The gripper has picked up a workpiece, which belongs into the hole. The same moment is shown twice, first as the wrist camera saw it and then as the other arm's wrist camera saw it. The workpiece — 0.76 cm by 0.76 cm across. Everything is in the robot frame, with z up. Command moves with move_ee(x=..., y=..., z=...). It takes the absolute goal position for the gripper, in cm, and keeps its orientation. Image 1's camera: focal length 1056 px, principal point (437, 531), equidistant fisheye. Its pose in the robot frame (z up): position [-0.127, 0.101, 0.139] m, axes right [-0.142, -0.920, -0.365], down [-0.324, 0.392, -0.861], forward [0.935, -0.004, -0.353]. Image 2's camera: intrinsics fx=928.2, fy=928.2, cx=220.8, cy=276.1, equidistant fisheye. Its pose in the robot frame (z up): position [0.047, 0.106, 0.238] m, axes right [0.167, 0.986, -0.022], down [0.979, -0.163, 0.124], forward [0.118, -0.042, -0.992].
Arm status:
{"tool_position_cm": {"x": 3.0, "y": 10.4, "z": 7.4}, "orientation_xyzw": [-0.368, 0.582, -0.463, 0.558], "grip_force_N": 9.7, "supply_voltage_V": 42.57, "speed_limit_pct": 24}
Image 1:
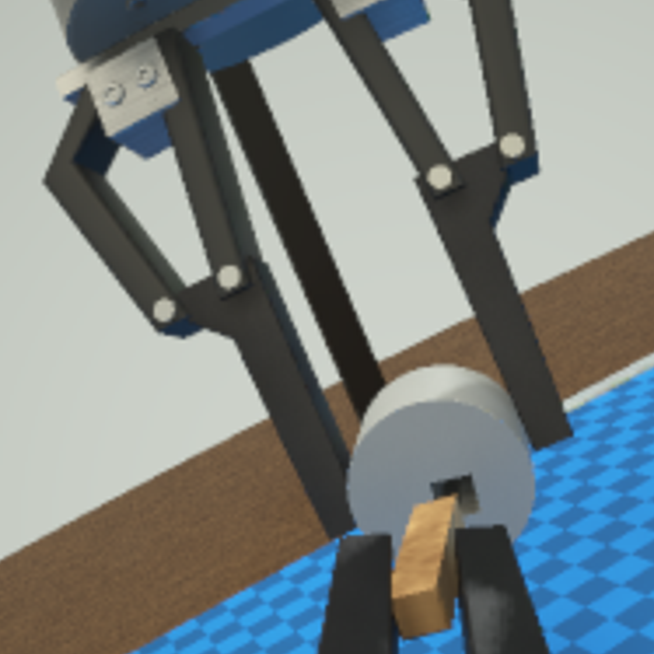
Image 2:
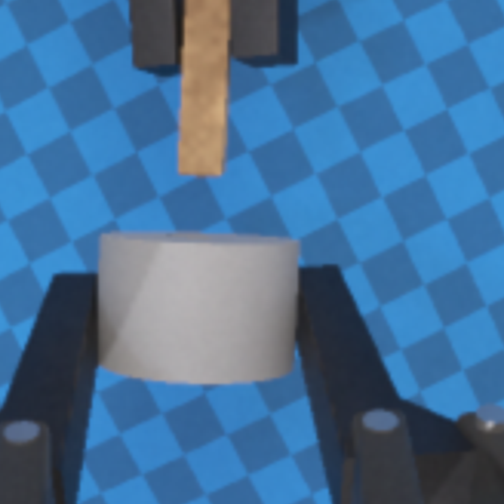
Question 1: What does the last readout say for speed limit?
24%
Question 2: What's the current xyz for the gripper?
{"x": 3.0, "y": 10.4, "z": 7.4}
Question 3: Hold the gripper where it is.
move_ee(x=3.0, y=10.4, z=7.4)
